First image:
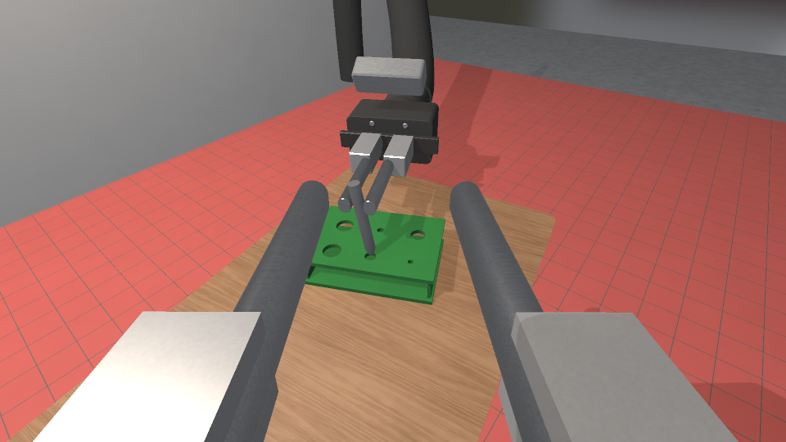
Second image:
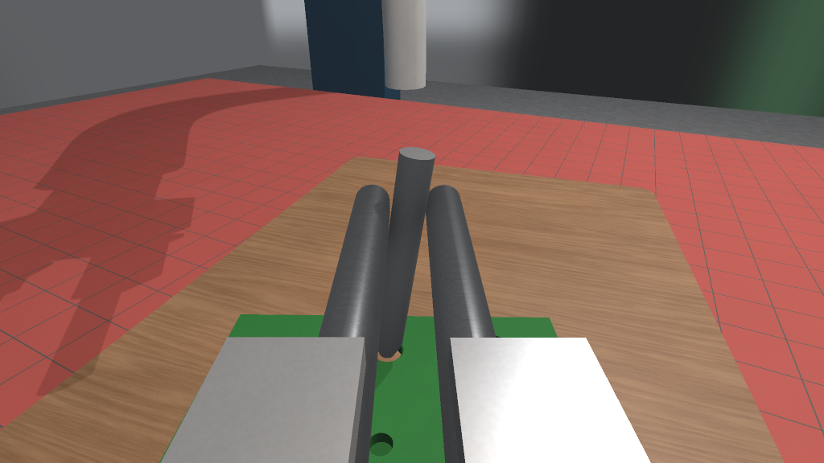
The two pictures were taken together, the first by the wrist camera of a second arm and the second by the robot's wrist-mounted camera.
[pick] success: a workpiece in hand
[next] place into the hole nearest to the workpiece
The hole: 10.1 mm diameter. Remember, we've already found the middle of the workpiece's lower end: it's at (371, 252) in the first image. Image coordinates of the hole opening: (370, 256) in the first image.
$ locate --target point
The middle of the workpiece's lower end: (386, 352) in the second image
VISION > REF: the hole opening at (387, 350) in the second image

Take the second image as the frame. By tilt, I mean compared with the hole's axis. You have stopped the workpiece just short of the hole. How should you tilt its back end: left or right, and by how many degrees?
Left, 8°
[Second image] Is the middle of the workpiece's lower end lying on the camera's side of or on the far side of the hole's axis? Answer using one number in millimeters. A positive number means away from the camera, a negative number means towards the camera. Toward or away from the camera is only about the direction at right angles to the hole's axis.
-3
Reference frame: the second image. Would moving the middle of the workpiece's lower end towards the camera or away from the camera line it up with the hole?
Away
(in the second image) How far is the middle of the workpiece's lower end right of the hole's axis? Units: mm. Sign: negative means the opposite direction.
0
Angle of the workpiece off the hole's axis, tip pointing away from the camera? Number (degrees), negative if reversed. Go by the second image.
+1
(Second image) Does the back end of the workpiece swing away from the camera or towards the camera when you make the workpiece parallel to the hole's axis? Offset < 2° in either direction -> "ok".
ok
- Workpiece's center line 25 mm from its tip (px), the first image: (365, 230)
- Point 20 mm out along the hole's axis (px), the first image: (368, 239)
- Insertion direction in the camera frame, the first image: [0.03, 0.78, 0.63]
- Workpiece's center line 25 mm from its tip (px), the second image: (395, 295)
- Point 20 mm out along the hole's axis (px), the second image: (386, 305)
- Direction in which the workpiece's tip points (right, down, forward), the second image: [-0.14, 0.86, 0.48]
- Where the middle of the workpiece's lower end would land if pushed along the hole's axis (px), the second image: (386, 355)
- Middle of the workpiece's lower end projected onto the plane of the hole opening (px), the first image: (371, 253)
